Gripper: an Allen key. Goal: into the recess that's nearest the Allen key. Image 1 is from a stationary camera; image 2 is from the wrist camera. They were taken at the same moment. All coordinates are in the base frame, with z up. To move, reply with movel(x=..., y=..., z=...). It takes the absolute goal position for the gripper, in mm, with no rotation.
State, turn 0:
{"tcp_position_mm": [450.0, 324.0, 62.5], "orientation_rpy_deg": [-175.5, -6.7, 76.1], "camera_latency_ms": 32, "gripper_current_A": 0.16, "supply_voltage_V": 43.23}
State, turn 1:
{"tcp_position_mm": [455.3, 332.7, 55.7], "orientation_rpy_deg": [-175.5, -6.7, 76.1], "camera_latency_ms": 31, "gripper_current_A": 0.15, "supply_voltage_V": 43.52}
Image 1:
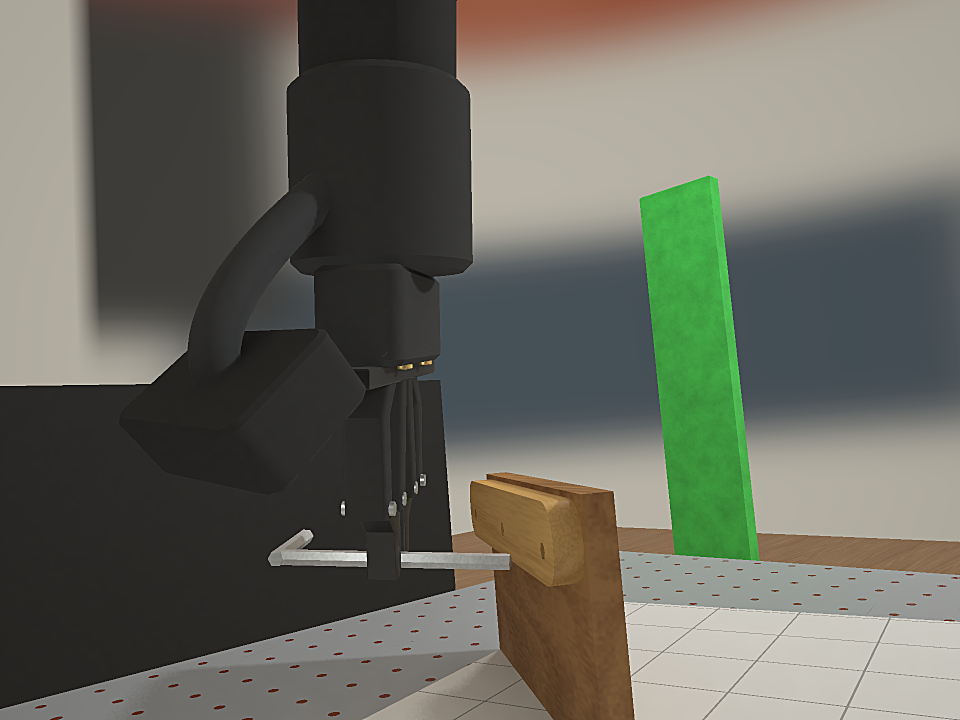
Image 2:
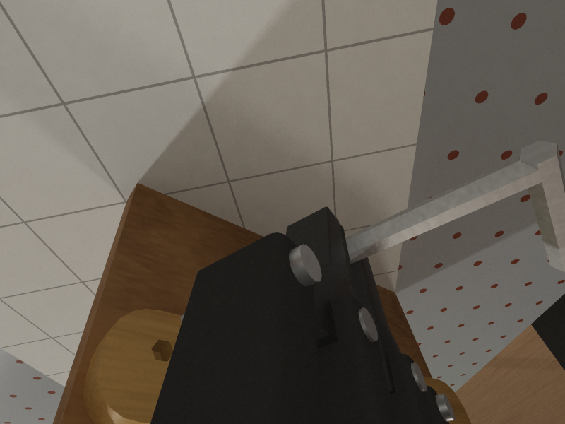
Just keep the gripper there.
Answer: movel(x=455.3, y=332.7, z=55.7)

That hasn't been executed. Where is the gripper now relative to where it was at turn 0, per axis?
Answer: [5.3, 8.7, -6.8]
